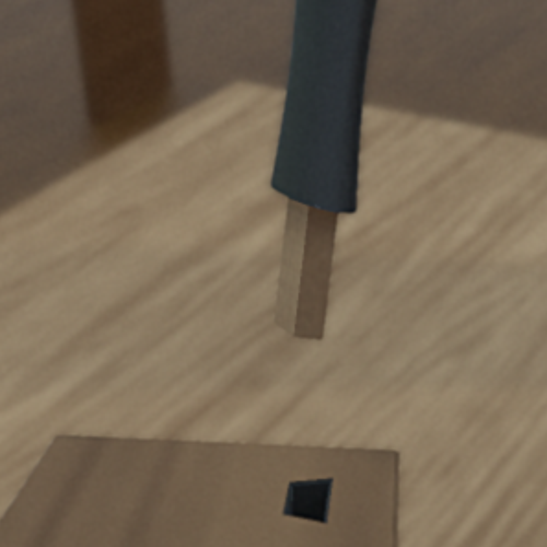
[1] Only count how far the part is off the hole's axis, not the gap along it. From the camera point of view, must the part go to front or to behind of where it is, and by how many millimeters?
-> To front, 16.9 mm
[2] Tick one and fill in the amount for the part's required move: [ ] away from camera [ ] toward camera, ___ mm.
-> Toward camera, 16.9 mm
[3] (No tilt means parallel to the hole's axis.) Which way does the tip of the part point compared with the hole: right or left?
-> Left
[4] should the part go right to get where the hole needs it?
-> yes
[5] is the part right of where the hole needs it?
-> no
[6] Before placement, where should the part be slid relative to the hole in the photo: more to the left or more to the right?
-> It should be slid more to the right.
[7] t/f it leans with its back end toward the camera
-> false
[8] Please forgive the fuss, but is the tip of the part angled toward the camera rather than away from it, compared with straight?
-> Yes
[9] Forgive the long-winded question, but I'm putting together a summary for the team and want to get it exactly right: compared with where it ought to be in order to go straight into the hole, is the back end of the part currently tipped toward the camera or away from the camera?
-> Away
